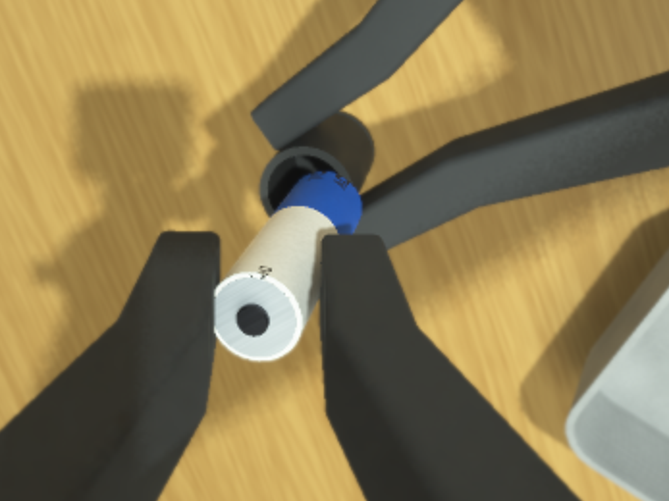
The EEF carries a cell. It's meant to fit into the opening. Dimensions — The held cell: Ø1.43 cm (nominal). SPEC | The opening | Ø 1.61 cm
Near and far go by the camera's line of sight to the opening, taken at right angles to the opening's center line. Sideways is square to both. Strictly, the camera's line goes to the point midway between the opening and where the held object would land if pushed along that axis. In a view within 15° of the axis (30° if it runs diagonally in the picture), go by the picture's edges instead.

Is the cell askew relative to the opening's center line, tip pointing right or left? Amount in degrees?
Right, 1.4°
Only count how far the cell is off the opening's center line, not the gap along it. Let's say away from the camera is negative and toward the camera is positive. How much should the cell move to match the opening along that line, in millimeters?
-2.6 mm
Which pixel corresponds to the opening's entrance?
(305,192)
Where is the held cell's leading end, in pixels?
(326,205)
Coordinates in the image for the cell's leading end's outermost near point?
(343,176)
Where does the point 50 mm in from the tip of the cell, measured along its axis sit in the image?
(254,318)
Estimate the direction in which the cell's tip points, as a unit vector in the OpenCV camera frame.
[0.25, -0.28, 0.93]
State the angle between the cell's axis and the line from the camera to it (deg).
23.2°
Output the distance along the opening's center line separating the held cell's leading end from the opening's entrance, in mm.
6.5 mm
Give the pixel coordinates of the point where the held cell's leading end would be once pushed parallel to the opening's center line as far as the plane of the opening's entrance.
(332,194)
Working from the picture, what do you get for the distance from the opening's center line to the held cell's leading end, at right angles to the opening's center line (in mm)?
5.3 mm
